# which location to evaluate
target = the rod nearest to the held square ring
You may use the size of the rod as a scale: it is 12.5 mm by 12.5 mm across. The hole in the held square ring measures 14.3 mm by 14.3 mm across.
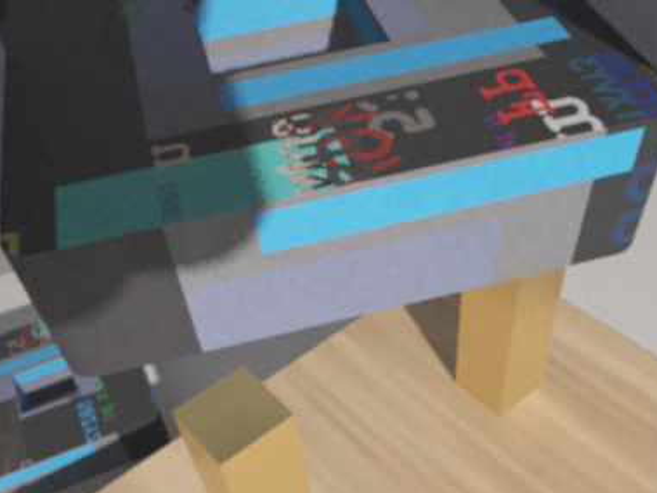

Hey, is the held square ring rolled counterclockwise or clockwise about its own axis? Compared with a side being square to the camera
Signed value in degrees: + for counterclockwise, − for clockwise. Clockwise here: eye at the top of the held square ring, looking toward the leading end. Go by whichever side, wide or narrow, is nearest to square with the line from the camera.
9
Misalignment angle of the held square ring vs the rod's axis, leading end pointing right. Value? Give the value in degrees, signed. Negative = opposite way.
-1
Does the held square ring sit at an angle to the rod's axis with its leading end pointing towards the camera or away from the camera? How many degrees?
Away, 2°
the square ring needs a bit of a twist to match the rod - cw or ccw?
ccw
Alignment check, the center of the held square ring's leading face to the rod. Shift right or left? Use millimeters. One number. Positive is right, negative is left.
-14.4
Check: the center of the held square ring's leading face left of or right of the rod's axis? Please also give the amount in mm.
Right, 14.4 mm
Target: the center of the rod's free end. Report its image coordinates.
[232, 412]
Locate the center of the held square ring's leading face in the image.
[299, 149]
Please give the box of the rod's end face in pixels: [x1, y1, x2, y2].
[171, 365, 294, 465]
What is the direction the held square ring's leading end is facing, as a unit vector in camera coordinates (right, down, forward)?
[0.08, 0.58, 0.81]
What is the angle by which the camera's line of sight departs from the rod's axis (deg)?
40°
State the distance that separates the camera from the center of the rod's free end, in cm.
10.1 cm
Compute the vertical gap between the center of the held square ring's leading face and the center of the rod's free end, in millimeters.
38.0 mm
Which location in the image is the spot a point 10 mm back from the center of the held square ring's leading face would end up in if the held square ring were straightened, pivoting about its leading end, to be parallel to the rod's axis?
[284, 46]
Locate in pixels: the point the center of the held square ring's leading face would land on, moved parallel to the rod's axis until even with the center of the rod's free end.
[333, 394]
